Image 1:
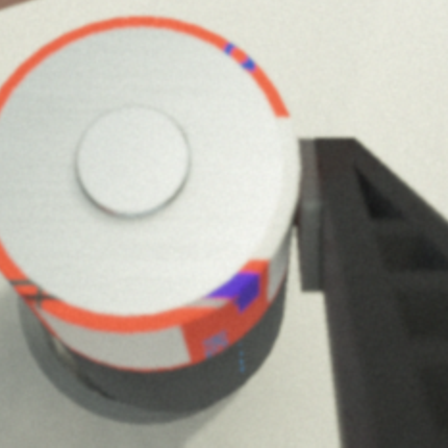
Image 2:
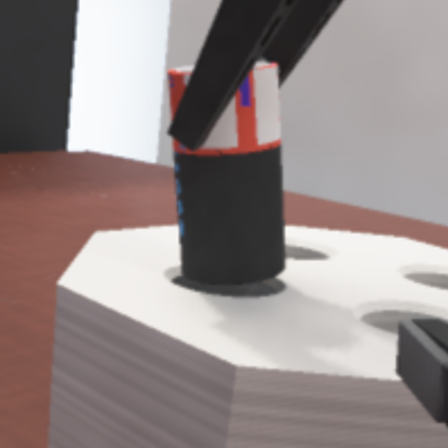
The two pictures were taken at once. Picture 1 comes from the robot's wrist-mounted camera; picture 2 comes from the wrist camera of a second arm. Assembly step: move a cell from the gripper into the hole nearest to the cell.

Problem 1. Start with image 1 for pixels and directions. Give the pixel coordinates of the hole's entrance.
(149, 286)
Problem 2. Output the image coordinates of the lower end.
(173, 295)
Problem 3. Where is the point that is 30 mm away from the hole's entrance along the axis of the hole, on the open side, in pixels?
(156, 260)
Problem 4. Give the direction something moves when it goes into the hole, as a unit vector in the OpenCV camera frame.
[-0.10, 0.31, 0.95]
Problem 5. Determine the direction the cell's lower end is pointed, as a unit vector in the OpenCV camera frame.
[0.00, 0.43, 0.90]
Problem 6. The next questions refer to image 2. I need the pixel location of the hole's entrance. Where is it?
(224, 279)
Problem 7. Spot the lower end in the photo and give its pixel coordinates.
(233, 270)
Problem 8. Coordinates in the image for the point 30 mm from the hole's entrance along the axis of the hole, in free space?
(237, 158)
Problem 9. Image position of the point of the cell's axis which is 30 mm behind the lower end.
(227, 149)
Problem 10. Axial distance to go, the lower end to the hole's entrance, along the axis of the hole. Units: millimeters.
2 mm
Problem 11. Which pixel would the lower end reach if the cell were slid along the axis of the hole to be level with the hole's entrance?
(232, 278)
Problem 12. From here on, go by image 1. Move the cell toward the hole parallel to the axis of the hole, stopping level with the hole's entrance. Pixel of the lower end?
(172, 296)
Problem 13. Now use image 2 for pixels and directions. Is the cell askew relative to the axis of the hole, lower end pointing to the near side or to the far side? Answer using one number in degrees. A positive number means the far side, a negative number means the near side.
3.1
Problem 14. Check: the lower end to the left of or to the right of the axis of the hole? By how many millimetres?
right, 2 mm
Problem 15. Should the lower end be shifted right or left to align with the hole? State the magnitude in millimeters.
left, 2 mm
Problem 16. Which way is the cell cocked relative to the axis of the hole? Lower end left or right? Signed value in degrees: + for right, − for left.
8.8
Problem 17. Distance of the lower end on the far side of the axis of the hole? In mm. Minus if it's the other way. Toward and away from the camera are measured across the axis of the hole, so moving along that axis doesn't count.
2
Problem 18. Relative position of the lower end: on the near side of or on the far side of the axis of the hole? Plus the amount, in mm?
far side, 2 mm
